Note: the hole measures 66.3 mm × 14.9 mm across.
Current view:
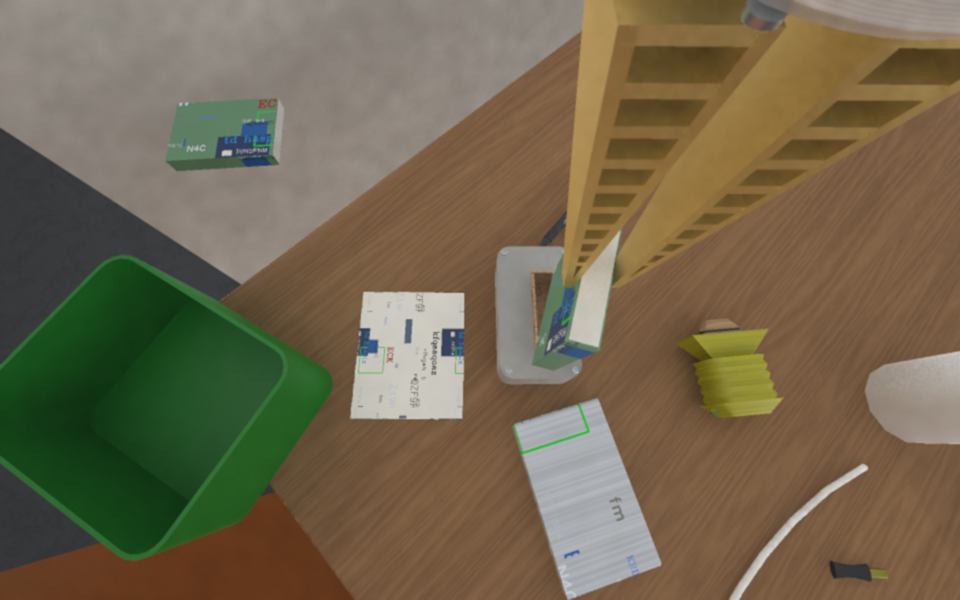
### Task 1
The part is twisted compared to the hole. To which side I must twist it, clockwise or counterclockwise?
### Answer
Counterclockwise
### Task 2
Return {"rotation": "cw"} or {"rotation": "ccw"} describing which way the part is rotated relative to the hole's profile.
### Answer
{"rotation": "cw"}
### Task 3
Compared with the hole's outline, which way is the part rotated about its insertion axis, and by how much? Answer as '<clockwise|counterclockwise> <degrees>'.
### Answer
clockwise 16
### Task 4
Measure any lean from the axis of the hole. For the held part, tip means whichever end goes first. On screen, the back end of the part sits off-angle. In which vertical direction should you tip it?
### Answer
Up
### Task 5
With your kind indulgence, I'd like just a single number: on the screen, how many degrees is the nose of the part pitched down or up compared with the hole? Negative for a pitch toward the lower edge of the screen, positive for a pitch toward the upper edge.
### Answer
+4°
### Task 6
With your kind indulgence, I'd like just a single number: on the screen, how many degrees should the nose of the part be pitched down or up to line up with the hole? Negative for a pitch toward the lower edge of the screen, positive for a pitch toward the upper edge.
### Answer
-4°
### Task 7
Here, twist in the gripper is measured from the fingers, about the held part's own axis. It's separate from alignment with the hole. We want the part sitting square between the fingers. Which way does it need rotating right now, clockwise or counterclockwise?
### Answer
It needs rotating counterclockwise, by 16°.
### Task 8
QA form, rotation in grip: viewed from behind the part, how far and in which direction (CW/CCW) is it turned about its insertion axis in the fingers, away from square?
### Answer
16° CW
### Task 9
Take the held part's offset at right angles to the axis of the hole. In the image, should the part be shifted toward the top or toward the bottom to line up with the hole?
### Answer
Toward the top
